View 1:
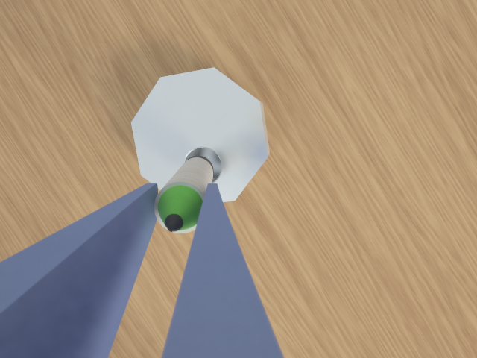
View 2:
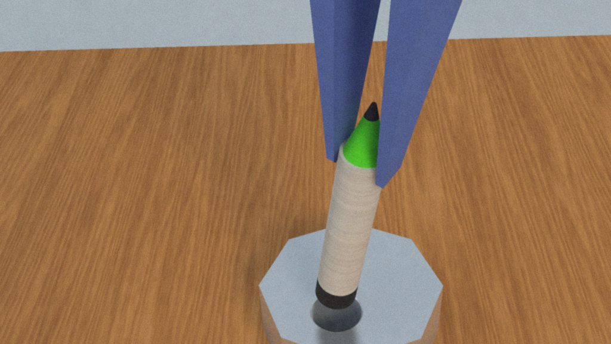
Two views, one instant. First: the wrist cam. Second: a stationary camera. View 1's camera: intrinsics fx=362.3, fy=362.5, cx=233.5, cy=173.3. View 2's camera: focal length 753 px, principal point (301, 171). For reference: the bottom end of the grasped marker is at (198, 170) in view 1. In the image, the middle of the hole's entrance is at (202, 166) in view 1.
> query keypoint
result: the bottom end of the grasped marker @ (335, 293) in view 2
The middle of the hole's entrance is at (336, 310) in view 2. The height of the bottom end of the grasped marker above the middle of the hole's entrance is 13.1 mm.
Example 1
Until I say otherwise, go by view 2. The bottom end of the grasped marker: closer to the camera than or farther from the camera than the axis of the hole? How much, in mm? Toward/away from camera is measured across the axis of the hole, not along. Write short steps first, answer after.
View 2: leading end at (335, 293), hole at (336, 310)
View 1: leading end at (198, 170), hole at (202, 166)
Let g be the gap along the axis, d the offset away from view 2's camera, and s the offset to the right in view 2
s ≈ -0.3 mm
In view 2 it looks 7.7 mm out along the axis: 0.64 g + 0.77 d = 7.7
In view 1 it looks 0.9 mm across the axis (down is positive): -1.0 d - 0.05 s = 0.9
Solving: g = 13.1 mm, d = -0.9 mm
Final answer: 0.9 mm closer
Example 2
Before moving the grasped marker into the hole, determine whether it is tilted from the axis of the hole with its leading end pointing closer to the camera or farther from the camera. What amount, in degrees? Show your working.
Leading end at (335, 293)
50 mm back along its center line: (349, 221)
If it were straight, that would be at (333, 213)
The difference has a component of 8.0 px closer to the camera
At about 1.66 px/mm, that's 8.0 / 1.66 = 4.8 mm
Its rear end leans asin(4.8 / 50) = 6° that way, so its leading end points farther from the camera
Final answer: 6° farther
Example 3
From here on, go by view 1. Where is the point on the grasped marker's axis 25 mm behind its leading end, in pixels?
(194, 177)
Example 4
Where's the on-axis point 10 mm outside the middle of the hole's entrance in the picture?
(198, 168)
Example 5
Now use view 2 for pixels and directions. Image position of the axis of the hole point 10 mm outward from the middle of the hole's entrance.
(336, 296)
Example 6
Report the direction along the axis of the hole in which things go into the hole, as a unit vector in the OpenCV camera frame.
[0.04, 0.77, 0.64]
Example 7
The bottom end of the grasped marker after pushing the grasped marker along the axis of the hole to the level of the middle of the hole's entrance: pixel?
(335, 312)
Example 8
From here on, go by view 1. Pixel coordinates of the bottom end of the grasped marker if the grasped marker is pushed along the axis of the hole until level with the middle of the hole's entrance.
(202, 168)
